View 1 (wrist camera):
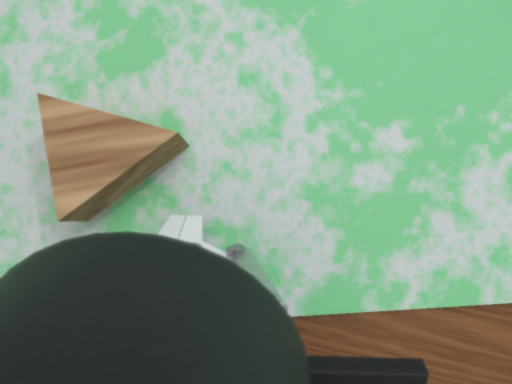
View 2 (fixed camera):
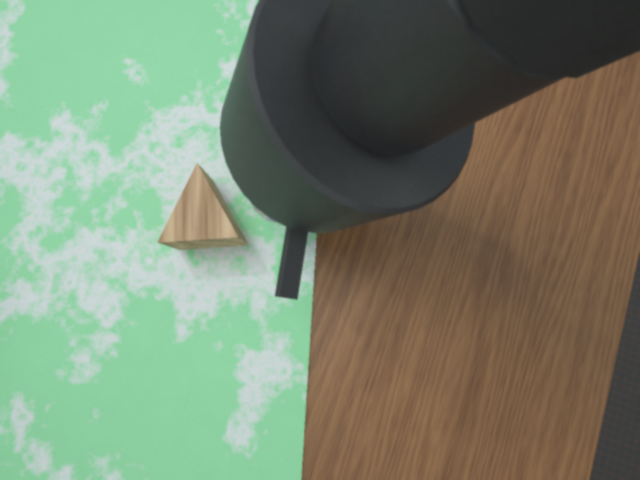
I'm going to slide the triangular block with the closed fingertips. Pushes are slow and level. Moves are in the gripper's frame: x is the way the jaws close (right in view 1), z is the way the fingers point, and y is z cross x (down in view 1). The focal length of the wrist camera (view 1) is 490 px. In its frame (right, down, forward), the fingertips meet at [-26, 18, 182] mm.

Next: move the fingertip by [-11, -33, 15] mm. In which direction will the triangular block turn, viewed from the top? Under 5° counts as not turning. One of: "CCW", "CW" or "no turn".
CCW

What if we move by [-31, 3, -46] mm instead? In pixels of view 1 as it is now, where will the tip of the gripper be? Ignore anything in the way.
[55, 317]
